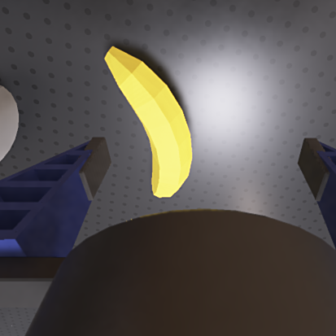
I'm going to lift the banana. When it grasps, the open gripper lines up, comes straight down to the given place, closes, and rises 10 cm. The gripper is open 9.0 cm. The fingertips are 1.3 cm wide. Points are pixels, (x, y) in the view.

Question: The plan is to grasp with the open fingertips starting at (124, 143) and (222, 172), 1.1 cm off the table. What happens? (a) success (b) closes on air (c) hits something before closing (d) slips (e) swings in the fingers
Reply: a
